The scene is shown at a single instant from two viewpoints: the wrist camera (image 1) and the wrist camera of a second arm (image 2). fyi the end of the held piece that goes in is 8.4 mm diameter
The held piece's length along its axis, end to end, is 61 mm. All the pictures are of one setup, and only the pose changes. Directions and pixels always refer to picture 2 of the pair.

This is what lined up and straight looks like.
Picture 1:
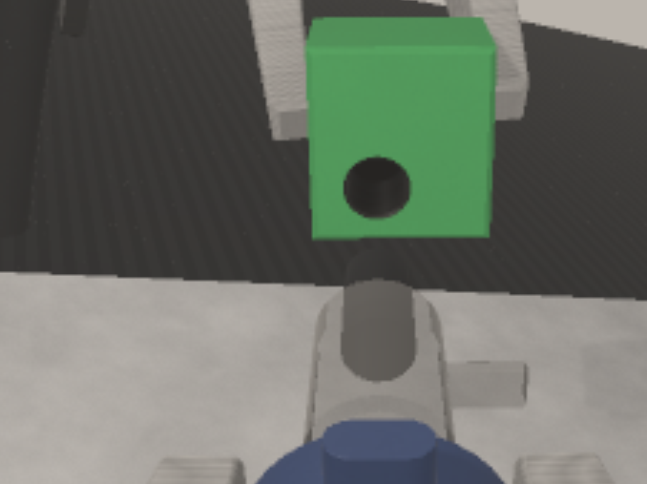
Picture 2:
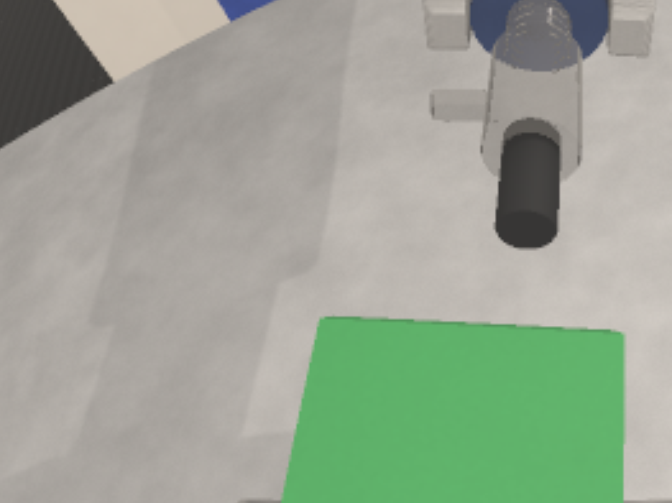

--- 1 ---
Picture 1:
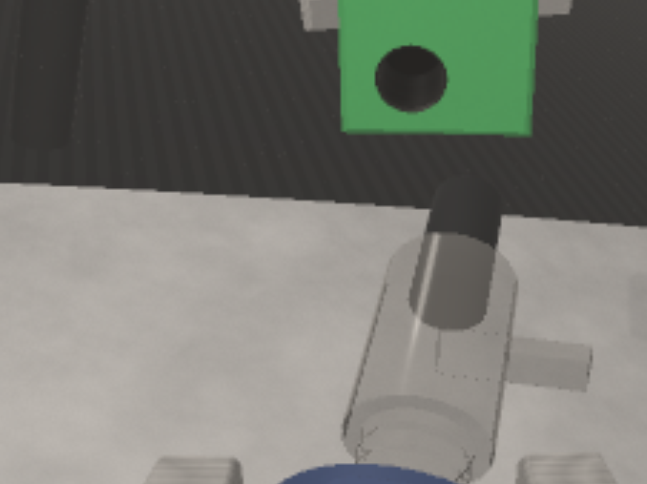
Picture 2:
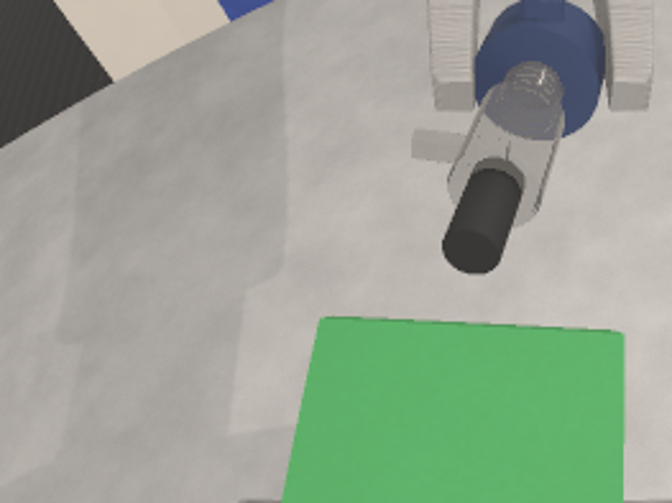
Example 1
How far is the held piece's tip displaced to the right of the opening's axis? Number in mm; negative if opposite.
-7.1

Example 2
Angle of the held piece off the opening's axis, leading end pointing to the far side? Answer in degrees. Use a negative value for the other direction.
-10

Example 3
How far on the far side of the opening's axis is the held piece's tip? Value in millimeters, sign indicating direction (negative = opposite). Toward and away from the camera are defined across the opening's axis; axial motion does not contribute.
5.4
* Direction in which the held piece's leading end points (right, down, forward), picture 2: [-0.25, 0.72, -0.64]

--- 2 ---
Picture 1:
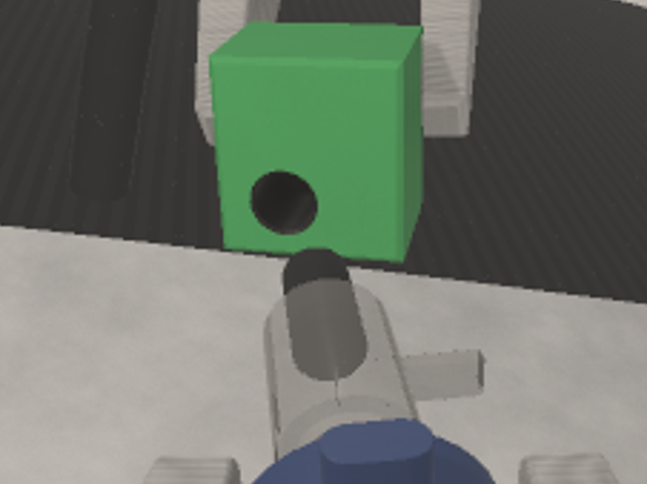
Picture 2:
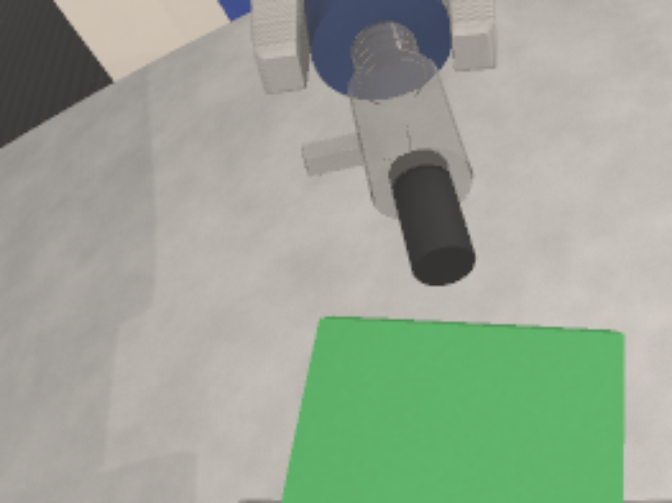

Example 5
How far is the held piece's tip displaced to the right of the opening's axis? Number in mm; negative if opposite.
-10.0

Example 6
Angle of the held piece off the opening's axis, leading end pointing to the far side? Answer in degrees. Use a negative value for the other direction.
-1
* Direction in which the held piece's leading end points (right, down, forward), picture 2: [0.22, 0.83, -0.51]

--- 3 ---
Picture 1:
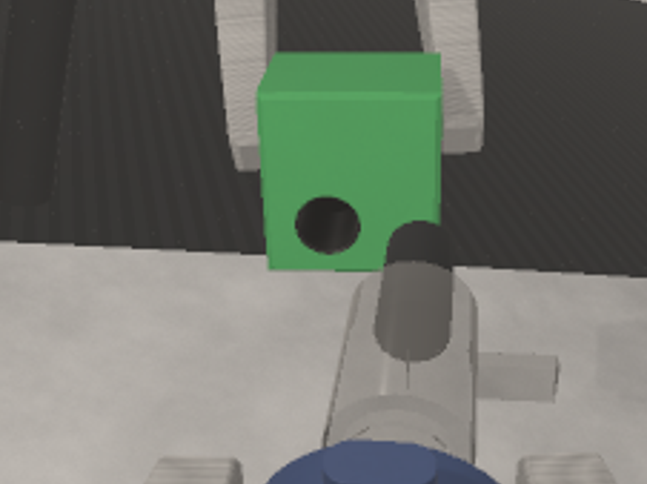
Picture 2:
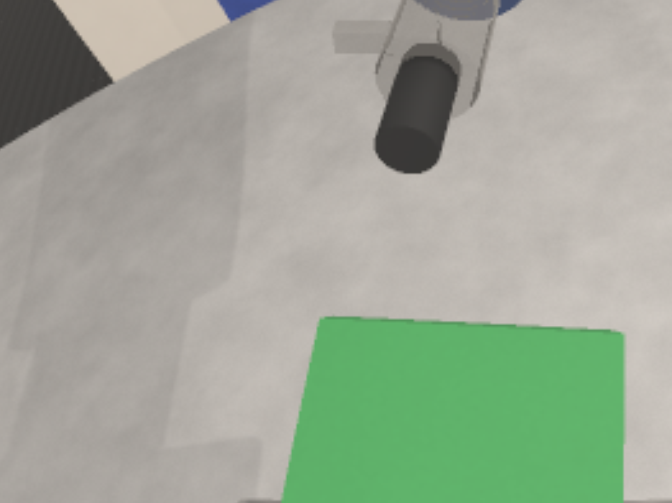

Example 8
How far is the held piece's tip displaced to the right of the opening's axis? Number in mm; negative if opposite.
-16.3

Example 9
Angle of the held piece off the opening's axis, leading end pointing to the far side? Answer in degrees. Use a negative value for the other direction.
-2

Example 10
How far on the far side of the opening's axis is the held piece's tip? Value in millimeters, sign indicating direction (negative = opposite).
-10.7
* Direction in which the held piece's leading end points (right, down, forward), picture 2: [-0.15, 0.82, -0.55]
